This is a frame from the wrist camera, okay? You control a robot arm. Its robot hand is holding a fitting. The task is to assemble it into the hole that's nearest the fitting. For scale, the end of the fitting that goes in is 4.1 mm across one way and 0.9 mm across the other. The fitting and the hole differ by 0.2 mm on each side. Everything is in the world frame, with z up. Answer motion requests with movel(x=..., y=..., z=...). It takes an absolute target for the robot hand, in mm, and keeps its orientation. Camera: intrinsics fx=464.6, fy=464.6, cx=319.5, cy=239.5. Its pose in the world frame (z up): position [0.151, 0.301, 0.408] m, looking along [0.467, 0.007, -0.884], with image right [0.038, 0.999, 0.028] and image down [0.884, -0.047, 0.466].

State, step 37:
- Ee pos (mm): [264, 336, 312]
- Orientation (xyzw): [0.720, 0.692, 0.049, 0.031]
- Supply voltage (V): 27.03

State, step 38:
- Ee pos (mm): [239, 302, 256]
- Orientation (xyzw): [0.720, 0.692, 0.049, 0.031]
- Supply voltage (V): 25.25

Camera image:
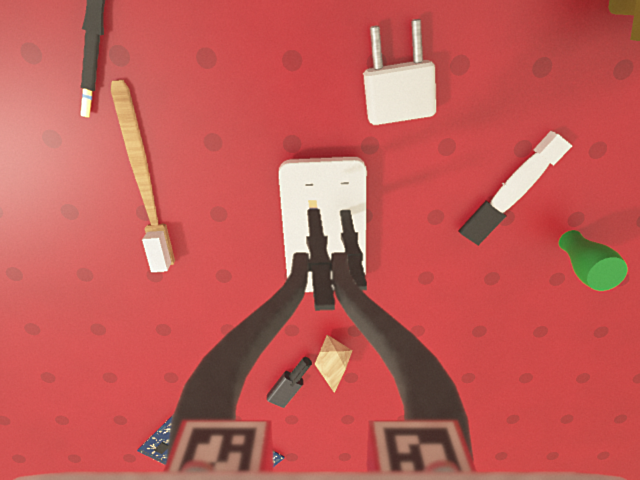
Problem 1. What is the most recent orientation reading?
[0.720, 0.692, 0.049, 0.031]

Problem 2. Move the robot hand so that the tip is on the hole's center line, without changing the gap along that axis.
movel(x=239, y=301, z=256)

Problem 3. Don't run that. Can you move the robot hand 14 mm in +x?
movel(x=253, y=302, z=256)
